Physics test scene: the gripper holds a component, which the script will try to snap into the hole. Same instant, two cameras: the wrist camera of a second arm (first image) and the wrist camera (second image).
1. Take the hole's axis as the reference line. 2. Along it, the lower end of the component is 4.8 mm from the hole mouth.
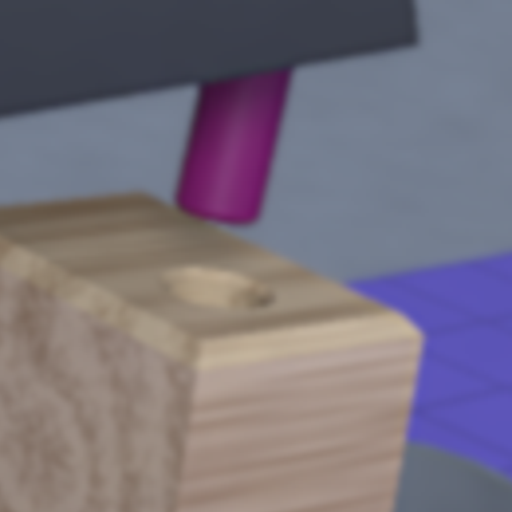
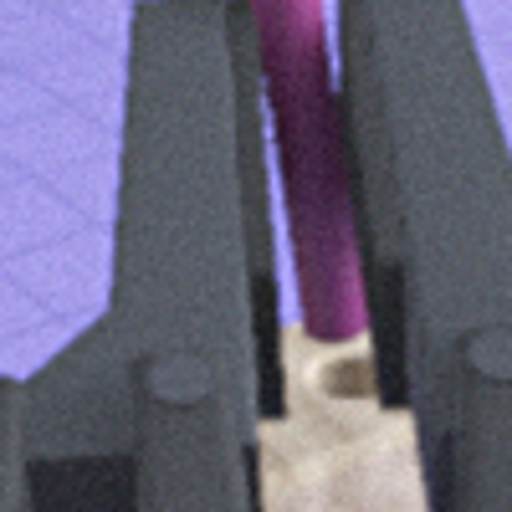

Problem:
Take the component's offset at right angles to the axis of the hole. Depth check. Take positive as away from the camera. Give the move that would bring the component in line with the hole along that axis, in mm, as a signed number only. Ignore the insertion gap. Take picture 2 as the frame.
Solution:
+1
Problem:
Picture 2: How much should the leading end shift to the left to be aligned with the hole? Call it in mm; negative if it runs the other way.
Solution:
-1
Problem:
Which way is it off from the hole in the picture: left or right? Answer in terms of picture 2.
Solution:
Left
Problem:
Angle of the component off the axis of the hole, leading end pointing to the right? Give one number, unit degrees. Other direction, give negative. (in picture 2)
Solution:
9
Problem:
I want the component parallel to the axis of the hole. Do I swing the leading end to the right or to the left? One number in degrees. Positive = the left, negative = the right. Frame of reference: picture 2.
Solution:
9
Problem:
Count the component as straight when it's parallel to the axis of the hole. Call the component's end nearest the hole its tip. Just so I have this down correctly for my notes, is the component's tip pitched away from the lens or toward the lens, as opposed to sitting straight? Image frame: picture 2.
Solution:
Toward
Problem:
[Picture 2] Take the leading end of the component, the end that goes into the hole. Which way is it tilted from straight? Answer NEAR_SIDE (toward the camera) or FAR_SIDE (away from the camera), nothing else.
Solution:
NEAR_SIDE
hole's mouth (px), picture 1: (216, 288)
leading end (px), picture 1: (214, 218)
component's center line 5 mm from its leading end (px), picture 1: (230, 149)
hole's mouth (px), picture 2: (350, 374)
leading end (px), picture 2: (337, 332)
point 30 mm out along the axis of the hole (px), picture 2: (356, 74)
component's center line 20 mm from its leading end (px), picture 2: (305, 125)
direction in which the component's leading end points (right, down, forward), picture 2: [0.15, 0.97, 0.19]
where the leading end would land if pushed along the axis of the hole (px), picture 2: (336, 378)
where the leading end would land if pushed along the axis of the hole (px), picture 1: (204, 281)
